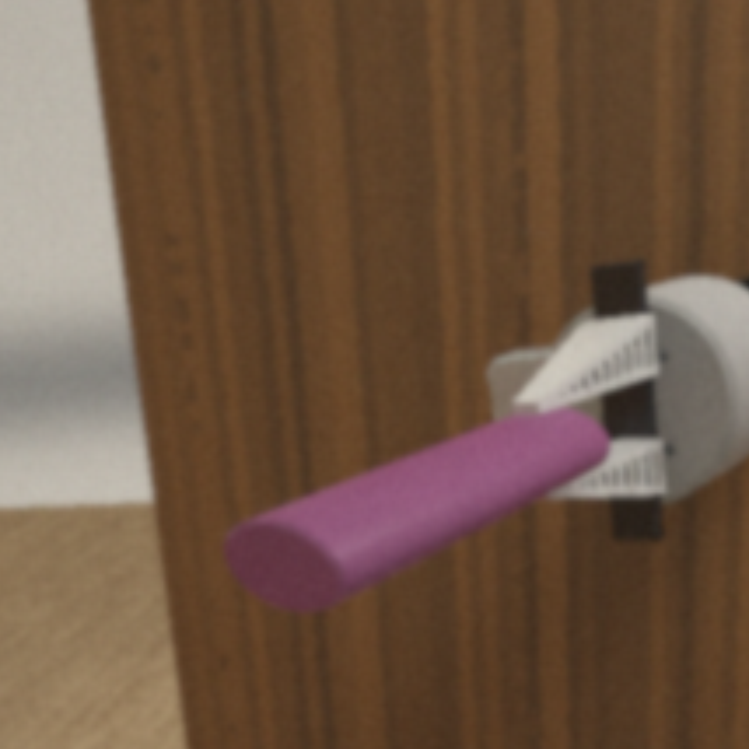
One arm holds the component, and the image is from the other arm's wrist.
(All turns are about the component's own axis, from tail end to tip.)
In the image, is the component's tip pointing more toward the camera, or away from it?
Toward
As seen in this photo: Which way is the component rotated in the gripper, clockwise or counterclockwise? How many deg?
Clockwise, 10°
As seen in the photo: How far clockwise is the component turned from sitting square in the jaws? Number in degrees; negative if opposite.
+10
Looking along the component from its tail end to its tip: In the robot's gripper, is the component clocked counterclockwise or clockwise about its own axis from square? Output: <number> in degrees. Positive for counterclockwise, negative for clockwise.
+10
